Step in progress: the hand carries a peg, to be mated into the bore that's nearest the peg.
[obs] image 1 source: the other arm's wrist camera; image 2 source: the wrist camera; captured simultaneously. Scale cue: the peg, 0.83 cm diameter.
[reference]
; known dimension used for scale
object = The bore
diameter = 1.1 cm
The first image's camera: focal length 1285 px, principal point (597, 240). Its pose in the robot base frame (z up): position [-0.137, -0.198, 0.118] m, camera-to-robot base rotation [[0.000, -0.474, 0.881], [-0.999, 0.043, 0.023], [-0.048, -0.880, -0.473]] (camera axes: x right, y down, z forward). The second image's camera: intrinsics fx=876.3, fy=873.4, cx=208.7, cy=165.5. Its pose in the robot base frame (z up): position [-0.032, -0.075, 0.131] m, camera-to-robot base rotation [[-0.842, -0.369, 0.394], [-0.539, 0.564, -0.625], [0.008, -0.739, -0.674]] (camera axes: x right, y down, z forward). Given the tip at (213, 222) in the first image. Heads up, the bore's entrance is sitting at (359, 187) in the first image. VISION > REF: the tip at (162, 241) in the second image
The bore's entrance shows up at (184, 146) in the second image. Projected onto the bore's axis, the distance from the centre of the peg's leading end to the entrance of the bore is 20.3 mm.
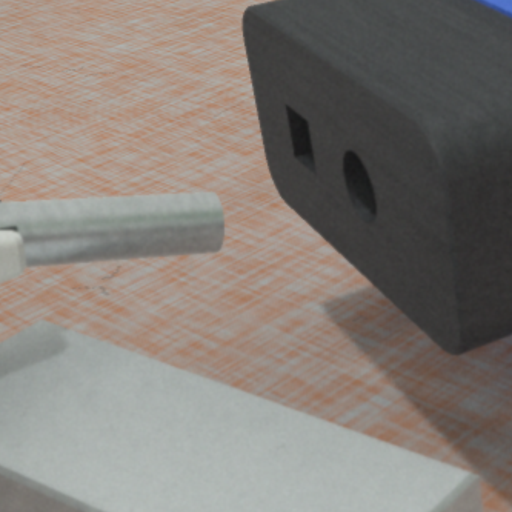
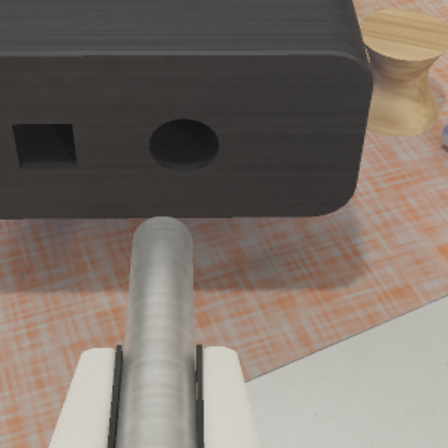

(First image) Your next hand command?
Swing the peg's rear end 13° toward the bottom of the picture and 7° away from the viewer, pivoting on its tip. Move the peg 1.2 mm toward the bottom of the picture and 2.7 mm toward the viewer. Then push it straight in.
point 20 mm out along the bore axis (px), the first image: (222, 228)
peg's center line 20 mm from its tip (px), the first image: (58, 232)
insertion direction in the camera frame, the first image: [0.83, -0.30, 0.47]
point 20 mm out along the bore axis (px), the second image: (183, 239)
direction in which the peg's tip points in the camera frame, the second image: [-0.03, -0.47, 0.88]
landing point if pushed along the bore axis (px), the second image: (165, 146)
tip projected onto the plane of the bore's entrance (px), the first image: (351, 181)

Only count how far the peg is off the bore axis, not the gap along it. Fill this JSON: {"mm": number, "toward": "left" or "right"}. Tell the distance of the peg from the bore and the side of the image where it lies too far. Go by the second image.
{"mm": 2.9, "toward": "left"}

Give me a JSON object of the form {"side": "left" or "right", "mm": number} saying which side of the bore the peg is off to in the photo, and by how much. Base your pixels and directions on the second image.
{"side": "left", "mm": 2.9}
